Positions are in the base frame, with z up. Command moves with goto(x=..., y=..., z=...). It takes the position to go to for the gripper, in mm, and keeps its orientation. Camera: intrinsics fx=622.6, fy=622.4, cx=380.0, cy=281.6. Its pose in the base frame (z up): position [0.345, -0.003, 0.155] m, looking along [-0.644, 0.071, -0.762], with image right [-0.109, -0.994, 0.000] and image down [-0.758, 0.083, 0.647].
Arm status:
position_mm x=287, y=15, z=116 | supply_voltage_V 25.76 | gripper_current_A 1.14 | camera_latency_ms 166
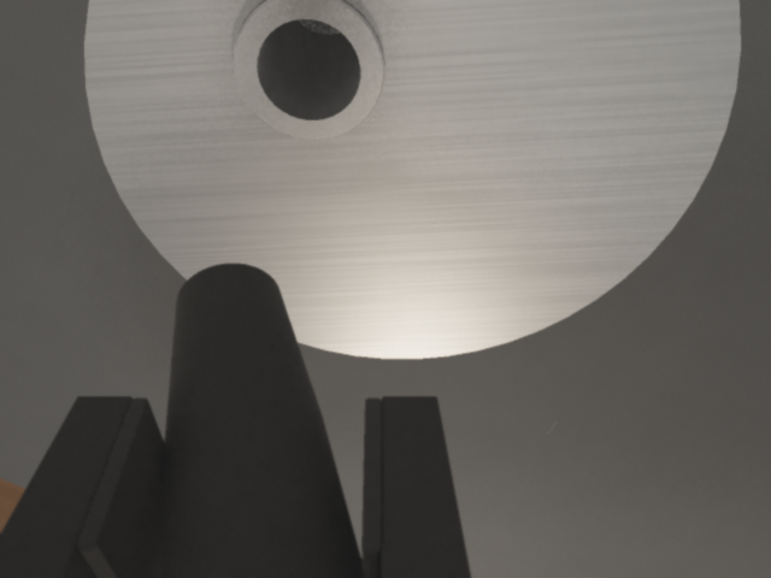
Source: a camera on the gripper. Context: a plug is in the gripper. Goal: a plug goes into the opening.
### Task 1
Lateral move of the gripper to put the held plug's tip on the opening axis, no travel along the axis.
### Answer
goto(x=302, y=5, z=116)

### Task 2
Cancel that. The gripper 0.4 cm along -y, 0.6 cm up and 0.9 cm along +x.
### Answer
goto(x=296, y=11, z=122)
